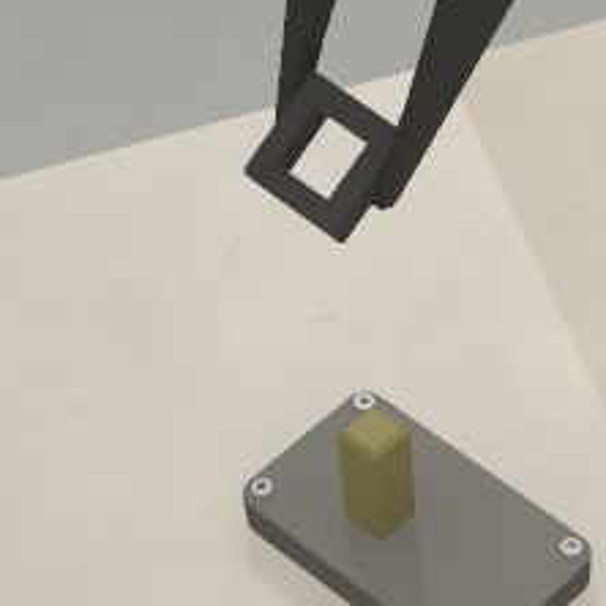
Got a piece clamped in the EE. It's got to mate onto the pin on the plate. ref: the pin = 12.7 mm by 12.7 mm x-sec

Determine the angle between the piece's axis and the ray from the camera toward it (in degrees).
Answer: 28 degrees

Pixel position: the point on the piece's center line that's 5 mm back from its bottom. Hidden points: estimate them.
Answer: (324, 154)

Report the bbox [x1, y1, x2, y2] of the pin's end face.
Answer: [344, 407, 402, 451]

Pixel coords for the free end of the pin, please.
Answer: (373, 429)

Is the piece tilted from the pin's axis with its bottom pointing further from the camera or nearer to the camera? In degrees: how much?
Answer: further, 26 degrees

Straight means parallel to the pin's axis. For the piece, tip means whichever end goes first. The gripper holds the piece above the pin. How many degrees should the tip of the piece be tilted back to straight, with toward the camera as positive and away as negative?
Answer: +26°

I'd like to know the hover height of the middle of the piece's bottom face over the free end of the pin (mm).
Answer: 89 mm

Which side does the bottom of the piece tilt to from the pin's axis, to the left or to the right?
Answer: right

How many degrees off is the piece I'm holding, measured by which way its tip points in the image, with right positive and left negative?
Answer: 19°

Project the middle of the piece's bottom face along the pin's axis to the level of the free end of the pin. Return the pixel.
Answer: (359, 440)

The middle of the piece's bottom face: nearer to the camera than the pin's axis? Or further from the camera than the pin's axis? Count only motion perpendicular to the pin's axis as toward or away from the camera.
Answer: nearer

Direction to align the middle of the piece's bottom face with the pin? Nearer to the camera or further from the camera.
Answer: further

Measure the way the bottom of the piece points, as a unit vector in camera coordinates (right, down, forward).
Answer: [0.29, 0.09, 0.95]

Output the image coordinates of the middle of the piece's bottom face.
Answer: (333, 162)
